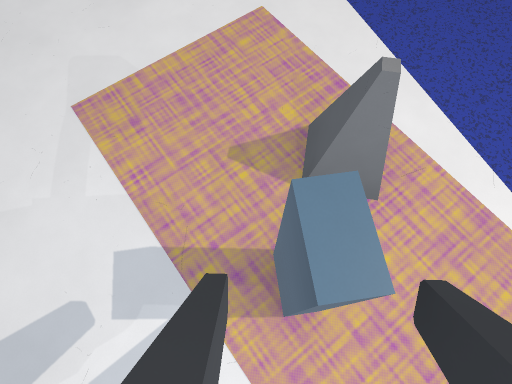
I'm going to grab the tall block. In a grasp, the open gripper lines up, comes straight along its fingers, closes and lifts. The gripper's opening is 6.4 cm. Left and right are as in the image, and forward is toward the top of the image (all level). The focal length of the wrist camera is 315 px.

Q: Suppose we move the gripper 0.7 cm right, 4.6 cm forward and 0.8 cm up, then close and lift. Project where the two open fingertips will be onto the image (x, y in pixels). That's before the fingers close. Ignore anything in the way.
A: (249, 163) and (422, 168)

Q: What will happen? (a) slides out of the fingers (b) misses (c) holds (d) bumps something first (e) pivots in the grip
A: c

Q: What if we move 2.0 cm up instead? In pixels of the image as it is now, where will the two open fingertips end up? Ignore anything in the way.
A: (222, 287) and (450, 294)

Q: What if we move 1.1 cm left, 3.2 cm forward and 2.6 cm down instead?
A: (209, 225) and (350, 229)
